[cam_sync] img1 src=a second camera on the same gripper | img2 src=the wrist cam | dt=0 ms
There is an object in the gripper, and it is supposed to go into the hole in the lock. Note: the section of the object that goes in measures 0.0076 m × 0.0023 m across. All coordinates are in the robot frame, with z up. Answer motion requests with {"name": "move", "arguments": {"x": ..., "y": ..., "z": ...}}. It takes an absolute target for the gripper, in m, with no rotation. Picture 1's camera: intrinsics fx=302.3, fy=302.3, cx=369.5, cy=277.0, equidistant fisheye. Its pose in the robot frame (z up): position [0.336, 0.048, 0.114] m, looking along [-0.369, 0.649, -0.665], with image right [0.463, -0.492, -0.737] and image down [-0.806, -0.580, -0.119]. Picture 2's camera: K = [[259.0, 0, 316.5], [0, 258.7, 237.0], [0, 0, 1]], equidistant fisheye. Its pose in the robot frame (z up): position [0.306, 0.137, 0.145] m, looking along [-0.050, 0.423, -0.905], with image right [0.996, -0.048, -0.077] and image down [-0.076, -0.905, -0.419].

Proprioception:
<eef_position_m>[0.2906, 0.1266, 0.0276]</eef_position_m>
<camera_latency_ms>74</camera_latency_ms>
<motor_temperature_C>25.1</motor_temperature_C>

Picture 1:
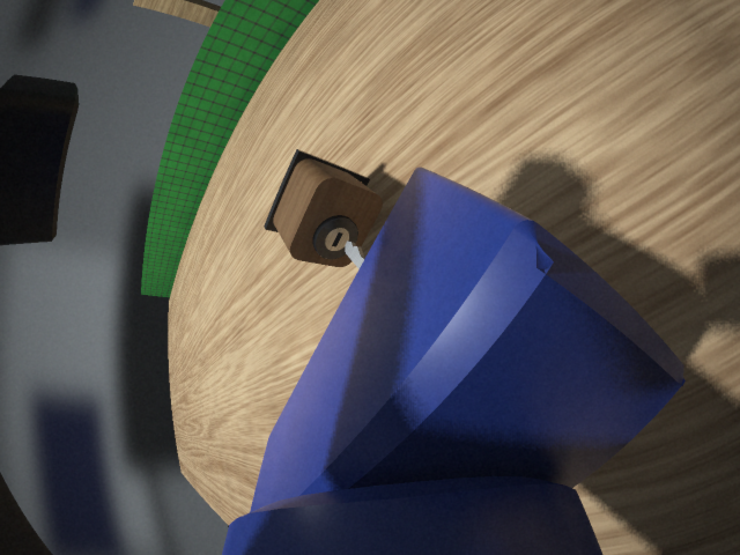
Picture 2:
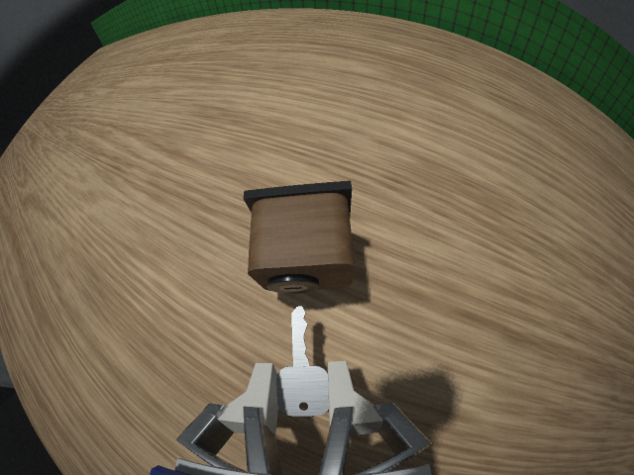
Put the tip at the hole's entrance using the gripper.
{"name": "move", "arguments": {"x": 0.2876, "y": 0.1356, "z": 0.0277}}
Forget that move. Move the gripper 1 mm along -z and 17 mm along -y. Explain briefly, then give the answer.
Now at [0.2906, 0.1266, 0.0276]
Move by [0.0000, -0.0170, -0.0010]
x: 0.2906 + 0.0000 = 0.2906
y: 0.1266 - 0.0170 = 0.1096
z: 0.0276 - 0.0010 = 0.0266
So: {"name": "move", "arguments": {"x": 0.2906, "y": 0.1096, "z": 0.0266}}
